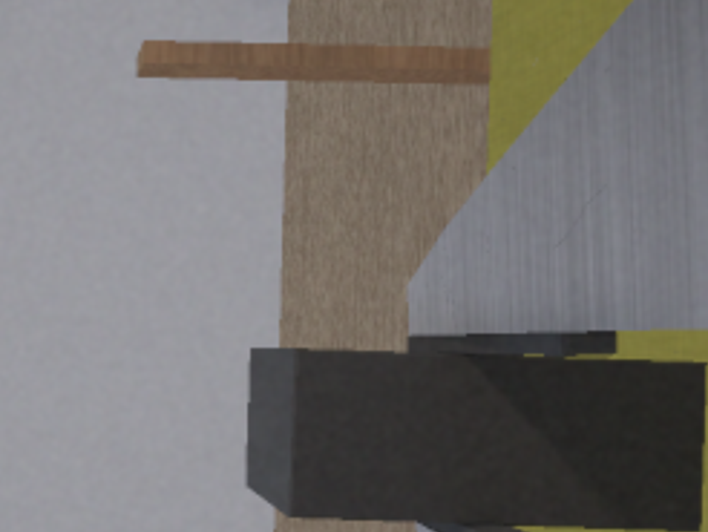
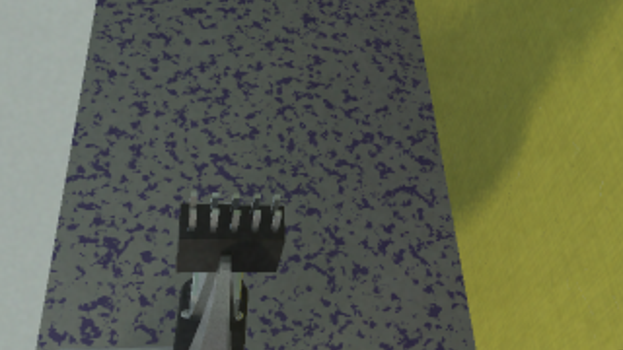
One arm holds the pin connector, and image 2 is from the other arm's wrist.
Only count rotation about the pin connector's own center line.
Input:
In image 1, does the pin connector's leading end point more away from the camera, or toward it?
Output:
Away
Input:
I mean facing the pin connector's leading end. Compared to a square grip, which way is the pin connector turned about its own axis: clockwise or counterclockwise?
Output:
Counterclockwise
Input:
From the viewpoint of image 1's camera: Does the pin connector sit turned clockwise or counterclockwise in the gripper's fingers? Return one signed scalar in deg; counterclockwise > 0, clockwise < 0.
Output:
-4
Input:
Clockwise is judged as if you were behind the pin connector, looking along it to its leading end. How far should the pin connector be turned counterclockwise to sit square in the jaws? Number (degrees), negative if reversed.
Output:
4
